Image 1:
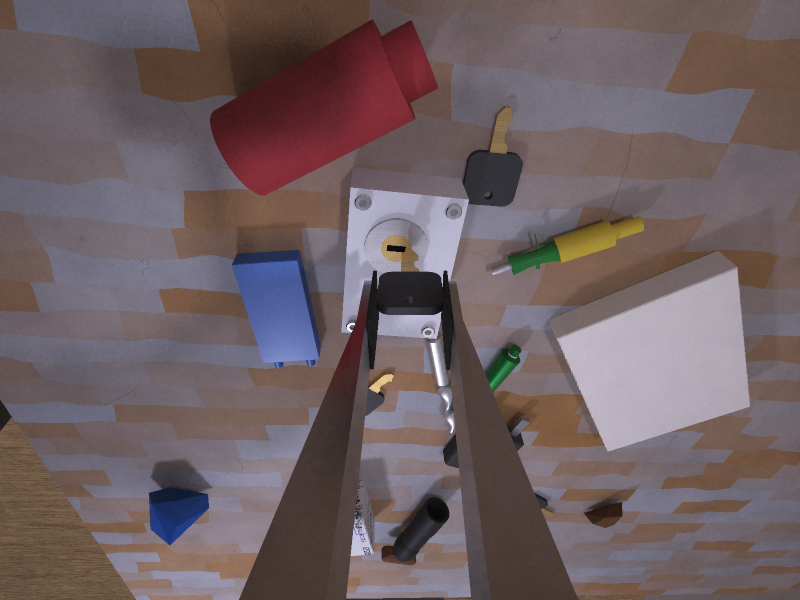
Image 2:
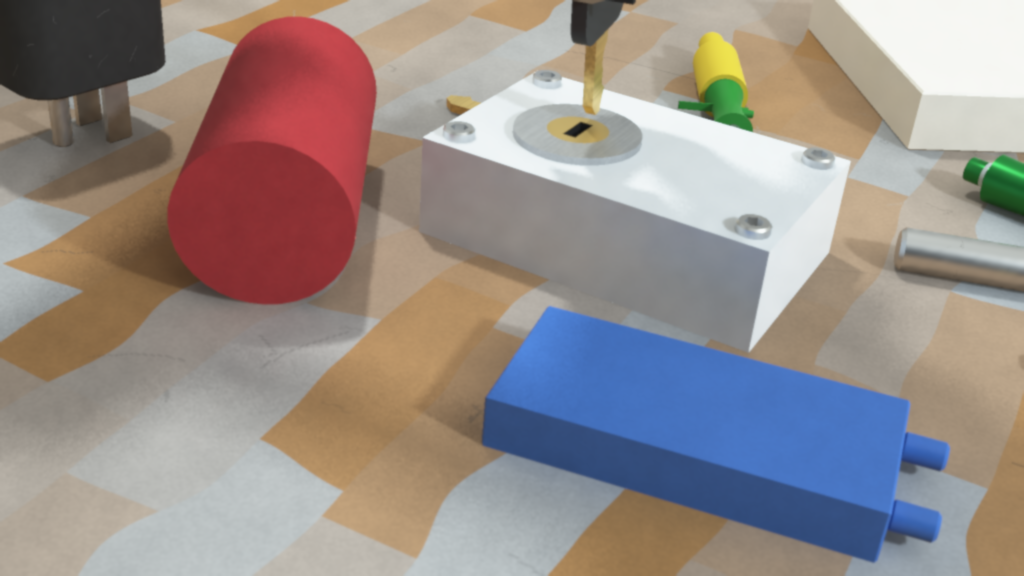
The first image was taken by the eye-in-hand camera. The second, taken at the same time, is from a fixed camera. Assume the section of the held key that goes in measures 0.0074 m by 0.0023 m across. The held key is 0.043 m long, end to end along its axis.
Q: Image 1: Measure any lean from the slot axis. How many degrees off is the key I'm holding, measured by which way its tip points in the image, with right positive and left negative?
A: 3°
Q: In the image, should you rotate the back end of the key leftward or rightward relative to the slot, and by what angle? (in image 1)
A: Rightward, 3°
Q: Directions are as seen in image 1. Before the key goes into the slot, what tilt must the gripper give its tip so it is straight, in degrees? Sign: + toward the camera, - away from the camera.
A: +2°
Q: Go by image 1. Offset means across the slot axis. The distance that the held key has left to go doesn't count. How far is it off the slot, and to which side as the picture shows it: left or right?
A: 6 mm to the right
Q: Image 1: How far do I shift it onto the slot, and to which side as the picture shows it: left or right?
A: 6 mm to the left
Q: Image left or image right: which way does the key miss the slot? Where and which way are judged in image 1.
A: Image right
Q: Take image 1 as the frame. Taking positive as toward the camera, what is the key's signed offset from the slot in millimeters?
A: -1 mm
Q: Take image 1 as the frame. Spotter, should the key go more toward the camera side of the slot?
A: Yes
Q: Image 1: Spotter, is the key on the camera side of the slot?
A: No
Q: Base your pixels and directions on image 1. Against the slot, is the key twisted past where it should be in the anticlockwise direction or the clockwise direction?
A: anticlockwise
